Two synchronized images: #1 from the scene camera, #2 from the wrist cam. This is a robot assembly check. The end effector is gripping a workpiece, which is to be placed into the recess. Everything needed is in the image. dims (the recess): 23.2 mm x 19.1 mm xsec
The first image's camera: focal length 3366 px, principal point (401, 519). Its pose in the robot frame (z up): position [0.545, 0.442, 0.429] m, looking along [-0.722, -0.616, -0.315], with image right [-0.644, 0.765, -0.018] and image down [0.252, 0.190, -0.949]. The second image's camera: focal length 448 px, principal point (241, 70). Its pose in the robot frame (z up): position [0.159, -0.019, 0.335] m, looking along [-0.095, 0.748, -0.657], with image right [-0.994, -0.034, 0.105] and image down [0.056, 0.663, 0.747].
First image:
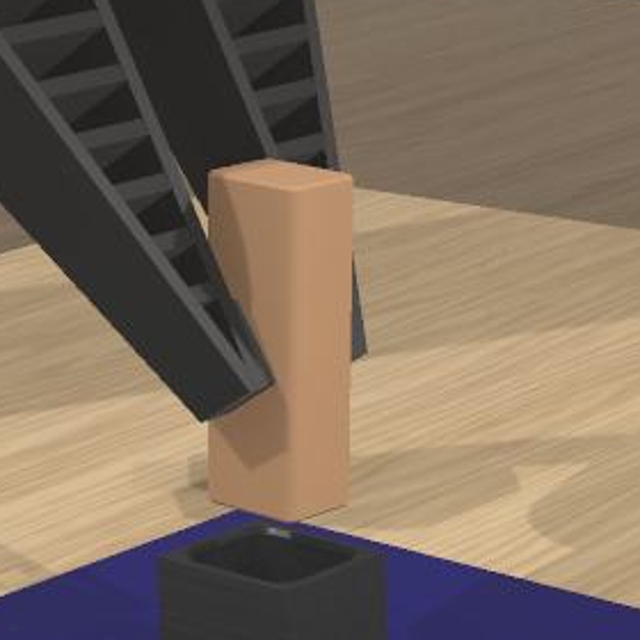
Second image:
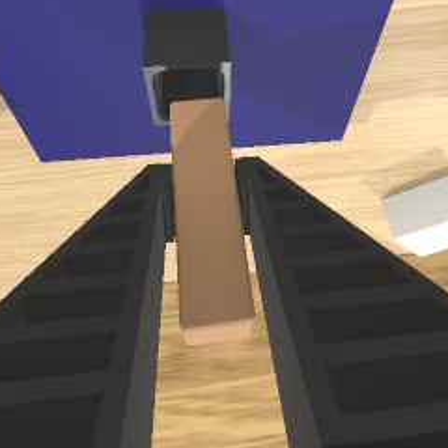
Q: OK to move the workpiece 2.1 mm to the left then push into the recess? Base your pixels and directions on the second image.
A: No. Swing the workpiece's tail end 2° to the left, pivoting on its tip. Then make that move, and push it straight in.
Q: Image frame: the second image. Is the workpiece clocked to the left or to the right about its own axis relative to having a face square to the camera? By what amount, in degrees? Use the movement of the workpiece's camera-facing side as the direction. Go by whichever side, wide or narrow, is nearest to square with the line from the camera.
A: 1° right
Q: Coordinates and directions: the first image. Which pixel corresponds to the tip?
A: (278, 503)
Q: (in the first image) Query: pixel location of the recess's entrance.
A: (270, 554)
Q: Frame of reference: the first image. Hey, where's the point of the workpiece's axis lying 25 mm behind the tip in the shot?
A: (279, 355)
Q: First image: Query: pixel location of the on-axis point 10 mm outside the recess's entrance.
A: (268, 495)
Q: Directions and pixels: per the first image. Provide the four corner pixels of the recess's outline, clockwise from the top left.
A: (178, 555), (257, 525), (362, 552), (284, 583)
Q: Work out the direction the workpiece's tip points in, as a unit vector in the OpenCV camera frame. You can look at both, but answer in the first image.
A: [-0.02, 0.95, 0.30]
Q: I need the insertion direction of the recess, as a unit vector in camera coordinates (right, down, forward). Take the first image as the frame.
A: [0.02, 0.95, 0.31]
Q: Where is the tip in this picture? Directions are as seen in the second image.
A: (198, 118)
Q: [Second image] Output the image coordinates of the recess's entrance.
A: (189, 96)
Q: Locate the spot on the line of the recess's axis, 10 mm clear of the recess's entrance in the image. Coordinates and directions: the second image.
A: (190, 124)
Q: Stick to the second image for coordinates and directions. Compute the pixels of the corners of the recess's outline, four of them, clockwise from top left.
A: (153, 72), (221, 69), (221, 117), (161, 121)
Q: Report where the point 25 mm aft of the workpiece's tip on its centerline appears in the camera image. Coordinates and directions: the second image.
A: (205, 199)
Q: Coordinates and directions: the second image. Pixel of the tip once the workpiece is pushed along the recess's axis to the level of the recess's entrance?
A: (196, 96)
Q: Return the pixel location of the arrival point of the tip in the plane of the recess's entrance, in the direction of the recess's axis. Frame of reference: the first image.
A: (279, 550)
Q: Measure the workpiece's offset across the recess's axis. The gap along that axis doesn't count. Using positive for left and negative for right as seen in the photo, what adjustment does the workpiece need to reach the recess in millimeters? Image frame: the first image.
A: +1.5 mm
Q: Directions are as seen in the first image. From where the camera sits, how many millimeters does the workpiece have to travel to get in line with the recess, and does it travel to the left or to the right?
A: 1.5 mm, to the left
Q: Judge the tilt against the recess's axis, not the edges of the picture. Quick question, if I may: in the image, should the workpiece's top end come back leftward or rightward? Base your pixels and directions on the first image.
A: It should come back 2° leftward.
